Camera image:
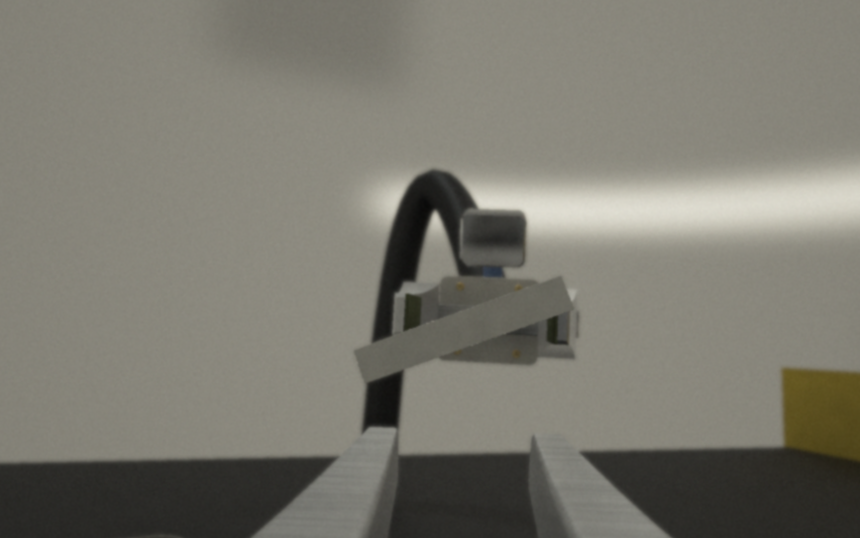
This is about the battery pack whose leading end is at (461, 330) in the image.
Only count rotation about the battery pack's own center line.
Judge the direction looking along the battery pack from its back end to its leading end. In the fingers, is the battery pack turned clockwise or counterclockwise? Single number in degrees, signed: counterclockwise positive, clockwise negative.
-22

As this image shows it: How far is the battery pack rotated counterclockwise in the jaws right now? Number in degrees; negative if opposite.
22

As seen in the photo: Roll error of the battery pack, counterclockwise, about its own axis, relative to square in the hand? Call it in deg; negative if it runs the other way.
22

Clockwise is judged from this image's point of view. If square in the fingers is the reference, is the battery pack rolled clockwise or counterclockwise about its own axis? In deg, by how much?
22 deg counterclockwise
